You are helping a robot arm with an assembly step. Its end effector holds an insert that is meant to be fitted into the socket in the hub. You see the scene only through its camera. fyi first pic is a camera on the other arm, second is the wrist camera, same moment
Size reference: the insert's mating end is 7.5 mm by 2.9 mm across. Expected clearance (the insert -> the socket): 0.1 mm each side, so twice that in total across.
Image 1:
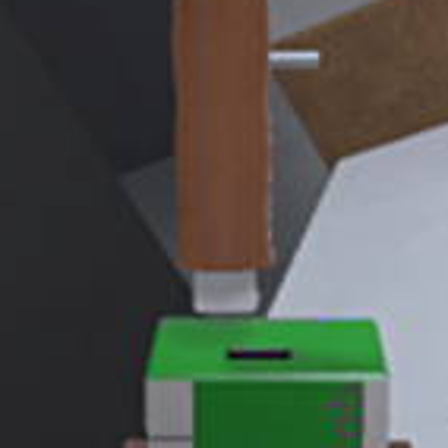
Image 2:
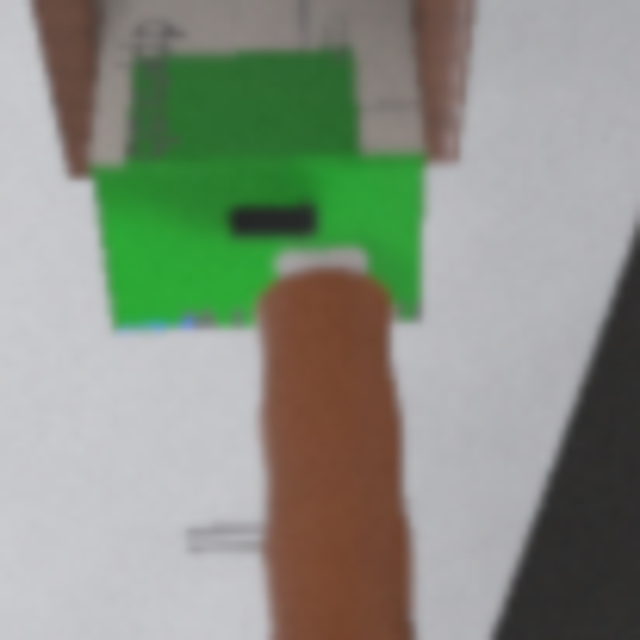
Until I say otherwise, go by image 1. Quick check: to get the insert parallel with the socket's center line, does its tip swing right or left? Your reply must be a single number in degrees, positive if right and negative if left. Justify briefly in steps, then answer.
Tip at (225, 308)
30 mm back along its center line: (221, 65)
If it were straight, that would be at (223, 68)
The difference has a component of 2.0 px left
At about 8.52 px/mm, that's 2.0 / 8.52 = 0.2 mm
Its back end leans asin(0.2 / 30) = 0° that way
=> 0

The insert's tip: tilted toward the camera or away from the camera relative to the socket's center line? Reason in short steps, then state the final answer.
If it were straight, the insert would be seen about 67° from end-on
It's seen about 74° from end-on
Its back end leans 74 - 67 = 7° away from the camera, so its tip points toward the camera
=> Toward
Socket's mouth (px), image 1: (258, 354)
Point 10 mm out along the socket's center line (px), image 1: (258, 278)
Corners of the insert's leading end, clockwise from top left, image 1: (195, 304), (256, 304), (256, 311), (194, 311)
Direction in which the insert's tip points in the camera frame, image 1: [0.01, 0.99, 0.14]
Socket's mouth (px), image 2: (274, 221)
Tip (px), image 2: (321, 262)
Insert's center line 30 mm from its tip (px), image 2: (336, 527)
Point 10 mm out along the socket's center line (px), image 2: (275, 289)
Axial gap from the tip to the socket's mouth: 6.0 mm
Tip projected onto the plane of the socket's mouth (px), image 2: (319, 222)
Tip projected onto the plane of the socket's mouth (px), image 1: (226, 353)

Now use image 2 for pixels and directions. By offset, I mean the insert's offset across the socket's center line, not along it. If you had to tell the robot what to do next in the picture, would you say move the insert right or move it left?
I'd say move it left.

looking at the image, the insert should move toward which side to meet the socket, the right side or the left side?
the left side
